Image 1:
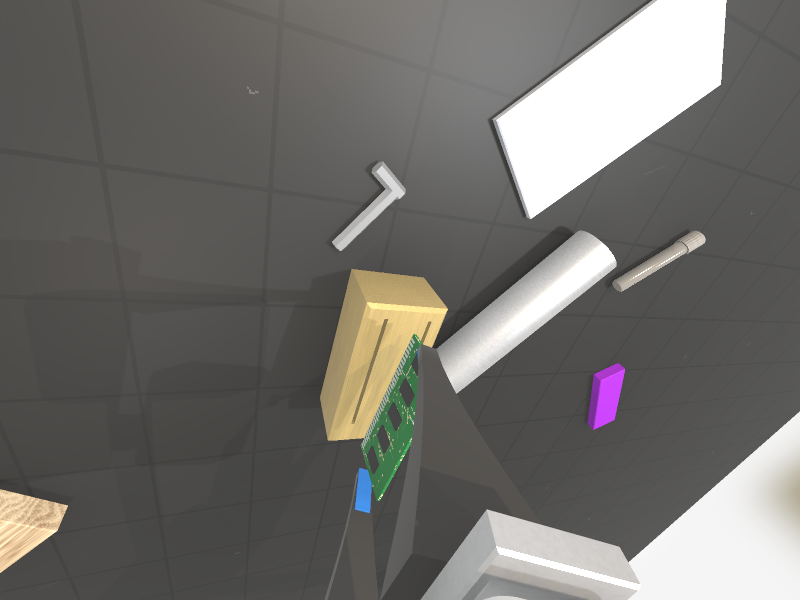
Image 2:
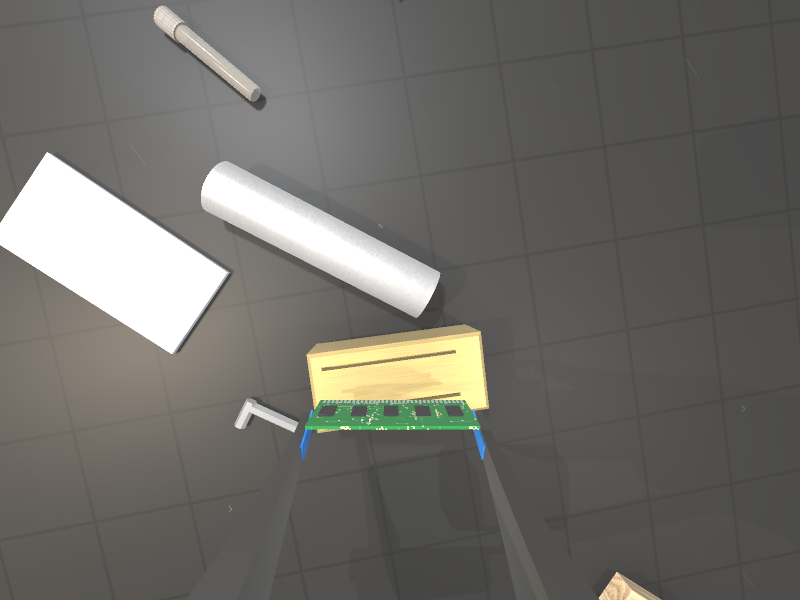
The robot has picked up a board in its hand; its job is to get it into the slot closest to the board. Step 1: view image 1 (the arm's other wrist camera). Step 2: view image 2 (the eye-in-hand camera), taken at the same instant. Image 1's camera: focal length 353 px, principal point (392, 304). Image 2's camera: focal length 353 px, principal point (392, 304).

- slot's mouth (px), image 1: (368, 376)
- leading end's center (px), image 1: (386, 393)
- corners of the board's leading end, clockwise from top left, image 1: (412, 336), (415, 336), (364, 443), (361, 443)
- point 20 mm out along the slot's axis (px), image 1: (378, 406)
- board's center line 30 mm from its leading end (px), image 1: (407, 444)
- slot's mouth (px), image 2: (394, 403)
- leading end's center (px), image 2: (392, 401)
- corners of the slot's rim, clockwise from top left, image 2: (329, 410), (458, 392), (458, 396), (329, 414)
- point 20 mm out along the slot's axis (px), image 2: (397, 417)
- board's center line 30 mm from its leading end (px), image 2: (392, 427)
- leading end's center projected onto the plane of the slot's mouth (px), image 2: (391, 393)
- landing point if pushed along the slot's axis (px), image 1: (378, 374)
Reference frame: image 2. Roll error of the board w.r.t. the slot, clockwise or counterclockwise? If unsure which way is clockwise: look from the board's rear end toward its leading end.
clockwise
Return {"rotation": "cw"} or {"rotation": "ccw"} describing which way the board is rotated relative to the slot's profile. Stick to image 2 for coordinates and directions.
{"rotation": "cw"}
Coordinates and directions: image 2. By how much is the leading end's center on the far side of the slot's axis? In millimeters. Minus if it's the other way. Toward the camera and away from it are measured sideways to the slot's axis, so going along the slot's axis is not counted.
-5.7
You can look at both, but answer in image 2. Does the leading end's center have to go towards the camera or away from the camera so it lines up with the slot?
away
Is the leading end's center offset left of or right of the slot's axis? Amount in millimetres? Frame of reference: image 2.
left, 0.8 mm
